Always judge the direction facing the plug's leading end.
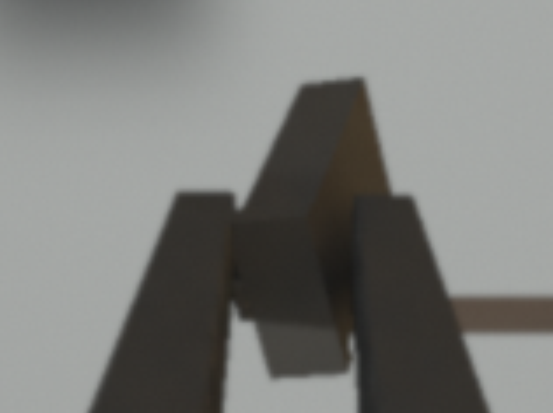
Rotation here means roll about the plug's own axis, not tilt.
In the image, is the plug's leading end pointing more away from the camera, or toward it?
Away

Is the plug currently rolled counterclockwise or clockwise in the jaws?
Clockwise
